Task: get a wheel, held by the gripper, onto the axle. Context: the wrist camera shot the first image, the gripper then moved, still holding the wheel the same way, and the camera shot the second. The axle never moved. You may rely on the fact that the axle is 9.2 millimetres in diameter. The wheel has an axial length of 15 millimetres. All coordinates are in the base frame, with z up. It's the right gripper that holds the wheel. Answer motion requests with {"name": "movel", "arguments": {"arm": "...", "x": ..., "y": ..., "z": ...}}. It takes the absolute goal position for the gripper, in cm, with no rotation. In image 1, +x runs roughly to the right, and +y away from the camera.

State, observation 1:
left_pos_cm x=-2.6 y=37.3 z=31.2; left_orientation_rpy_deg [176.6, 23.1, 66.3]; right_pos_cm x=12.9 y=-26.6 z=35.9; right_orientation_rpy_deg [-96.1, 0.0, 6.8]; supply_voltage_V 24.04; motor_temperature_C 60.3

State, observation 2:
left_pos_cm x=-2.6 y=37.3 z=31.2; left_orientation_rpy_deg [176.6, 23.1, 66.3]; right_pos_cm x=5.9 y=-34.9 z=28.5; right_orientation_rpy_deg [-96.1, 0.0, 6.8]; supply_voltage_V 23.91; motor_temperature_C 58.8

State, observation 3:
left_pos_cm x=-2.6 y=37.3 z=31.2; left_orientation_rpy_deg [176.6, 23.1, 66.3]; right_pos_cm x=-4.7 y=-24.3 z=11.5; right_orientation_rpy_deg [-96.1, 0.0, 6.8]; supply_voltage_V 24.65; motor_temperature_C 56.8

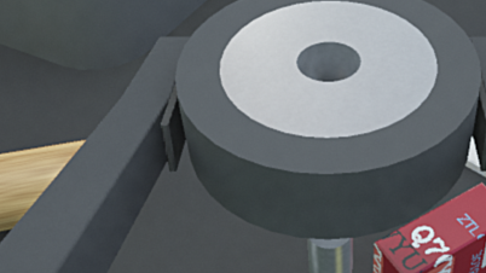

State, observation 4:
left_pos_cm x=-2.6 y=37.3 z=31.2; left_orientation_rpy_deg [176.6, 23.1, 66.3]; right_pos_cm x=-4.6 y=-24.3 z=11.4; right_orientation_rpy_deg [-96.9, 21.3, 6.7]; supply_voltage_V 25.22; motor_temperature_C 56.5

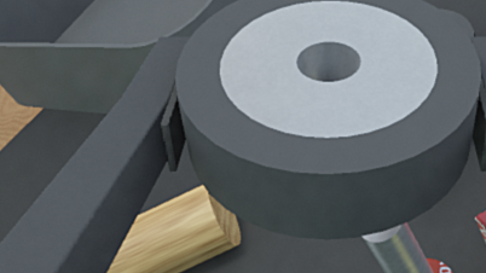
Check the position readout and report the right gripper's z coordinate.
11.4 cm

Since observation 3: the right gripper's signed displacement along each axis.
x=0.1 y=0.0 z=-0.1

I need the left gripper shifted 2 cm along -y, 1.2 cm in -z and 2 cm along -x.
{"name": "movel", "arguments": {"arm": "left", "x": -4.6, "y": 35.3, "z": 30.0}}
